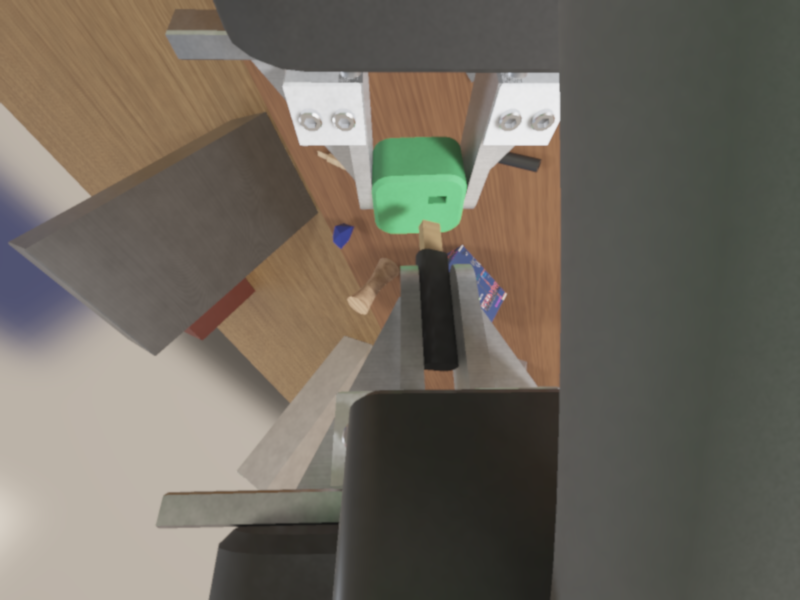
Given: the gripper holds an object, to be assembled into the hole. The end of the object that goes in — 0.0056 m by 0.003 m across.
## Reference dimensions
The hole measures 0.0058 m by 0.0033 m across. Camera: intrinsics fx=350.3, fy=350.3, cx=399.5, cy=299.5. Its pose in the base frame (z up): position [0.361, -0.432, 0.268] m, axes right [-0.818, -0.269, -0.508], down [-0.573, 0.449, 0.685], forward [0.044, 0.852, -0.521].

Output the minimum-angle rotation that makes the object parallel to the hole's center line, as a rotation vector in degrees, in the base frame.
[0, 0, 0]

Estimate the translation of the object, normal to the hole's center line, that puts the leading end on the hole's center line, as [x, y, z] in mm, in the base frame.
[-3.2, 1.0, -2.1]

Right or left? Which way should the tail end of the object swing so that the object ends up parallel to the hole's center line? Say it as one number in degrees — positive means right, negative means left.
0

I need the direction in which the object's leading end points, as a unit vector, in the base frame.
[0.55, 0.00, -0.84]

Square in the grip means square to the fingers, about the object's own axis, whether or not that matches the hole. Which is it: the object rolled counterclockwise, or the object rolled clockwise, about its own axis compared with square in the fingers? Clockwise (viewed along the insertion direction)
Clockwise

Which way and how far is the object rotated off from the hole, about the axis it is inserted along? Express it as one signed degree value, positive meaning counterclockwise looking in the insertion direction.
-22°

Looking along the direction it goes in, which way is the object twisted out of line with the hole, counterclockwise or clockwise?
It's twisted 22° clockwise out of line.

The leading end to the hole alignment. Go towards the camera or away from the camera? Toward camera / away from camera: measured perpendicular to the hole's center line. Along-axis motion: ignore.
Away

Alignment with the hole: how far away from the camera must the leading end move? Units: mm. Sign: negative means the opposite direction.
2.4

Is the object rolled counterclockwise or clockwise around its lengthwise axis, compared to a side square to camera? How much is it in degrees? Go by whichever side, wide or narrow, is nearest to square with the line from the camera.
Clockwise, 28°

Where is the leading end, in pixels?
x=429, y=224

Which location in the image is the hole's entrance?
x=437, y=199

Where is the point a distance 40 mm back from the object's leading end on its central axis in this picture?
x=438, y=353

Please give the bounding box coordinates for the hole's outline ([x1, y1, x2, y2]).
[427, 195, 447, 203]

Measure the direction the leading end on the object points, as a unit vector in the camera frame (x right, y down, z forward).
[-0.02, -0.89, 0.46]

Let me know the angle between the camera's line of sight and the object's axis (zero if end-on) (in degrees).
51°

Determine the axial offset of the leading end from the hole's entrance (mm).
11.4 mm

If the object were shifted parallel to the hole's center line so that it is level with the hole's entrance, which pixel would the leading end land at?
x=427, y=195
